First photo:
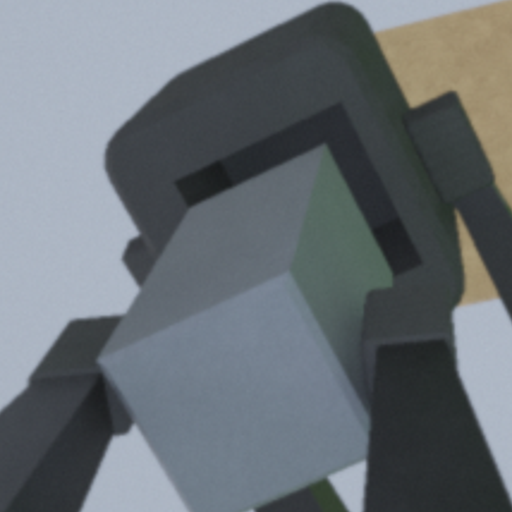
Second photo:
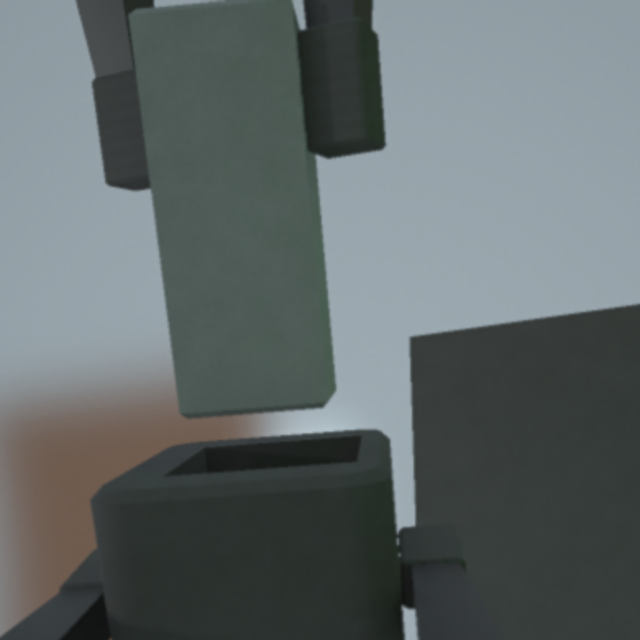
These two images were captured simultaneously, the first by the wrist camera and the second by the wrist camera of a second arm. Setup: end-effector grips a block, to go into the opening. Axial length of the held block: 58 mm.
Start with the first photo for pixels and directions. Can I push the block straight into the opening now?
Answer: Yes. It's lined up and straight, so push it straight in.
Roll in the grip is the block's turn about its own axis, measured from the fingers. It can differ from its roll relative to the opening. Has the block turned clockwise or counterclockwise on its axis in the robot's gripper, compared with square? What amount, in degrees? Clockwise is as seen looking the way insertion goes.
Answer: 20° counterclockwise
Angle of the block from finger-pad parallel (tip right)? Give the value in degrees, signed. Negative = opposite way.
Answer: 0
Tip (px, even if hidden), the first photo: x=292, y=239
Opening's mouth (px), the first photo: x=300, y=223
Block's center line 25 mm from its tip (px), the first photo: x=275, y=298
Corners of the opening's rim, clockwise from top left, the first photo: x=173, y=181, x=341, y=101, x=423, y=263, x=261, y=338
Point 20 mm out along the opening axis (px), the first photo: x=287, y=265
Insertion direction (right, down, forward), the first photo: [-0.01, -0.28, 0.96]
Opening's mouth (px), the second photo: x=272, y=454
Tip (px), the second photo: x=265, y=407
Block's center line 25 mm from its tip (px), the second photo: x=248, y=251
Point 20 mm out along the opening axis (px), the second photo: x=259, y=333
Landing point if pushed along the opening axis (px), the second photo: x=270, y=454
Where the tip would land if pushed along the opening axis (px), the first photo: x=297, y=223
